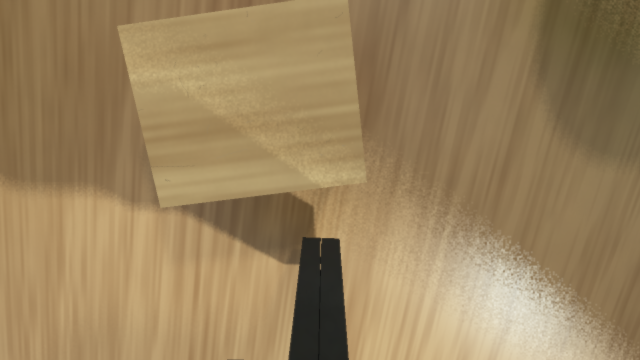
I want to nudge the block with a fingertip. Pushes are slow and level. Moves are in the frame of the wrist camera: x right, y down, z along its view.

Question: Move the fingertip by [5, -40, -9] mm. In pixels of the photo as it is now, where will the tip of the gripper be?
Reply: [337, 138]

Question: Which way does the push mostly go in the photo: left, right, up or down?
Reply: up

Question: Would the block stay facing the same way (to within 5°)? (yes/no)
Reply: no

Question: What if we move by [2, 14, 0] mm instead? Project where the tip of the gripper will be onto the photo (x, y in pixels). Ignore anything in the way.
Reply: [324, 305]

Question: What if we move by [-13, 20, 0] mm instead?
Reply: [279, 324]

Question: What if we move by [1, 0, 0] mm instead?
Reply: [321, 262]

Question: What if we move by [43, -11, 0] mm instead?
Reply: [452, 229]
